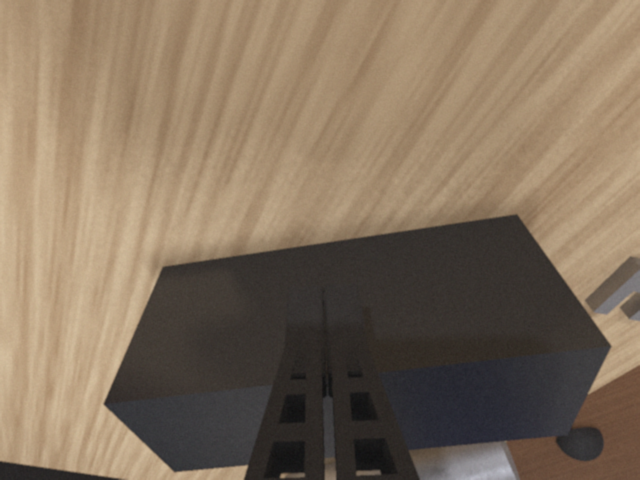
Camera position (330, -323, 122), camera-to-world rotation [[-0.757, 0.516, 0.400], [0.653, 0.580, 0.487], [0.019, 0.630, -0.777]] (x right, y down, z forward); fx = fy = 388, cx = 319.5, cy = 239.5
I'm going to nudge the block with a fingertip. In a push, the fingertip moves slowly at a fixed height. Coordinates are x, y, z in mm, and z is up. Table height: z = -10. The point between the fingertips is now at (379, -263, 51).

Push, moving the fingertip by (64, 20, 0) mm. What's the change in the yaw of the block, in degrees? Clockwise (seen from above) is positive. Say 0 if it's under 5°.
-17
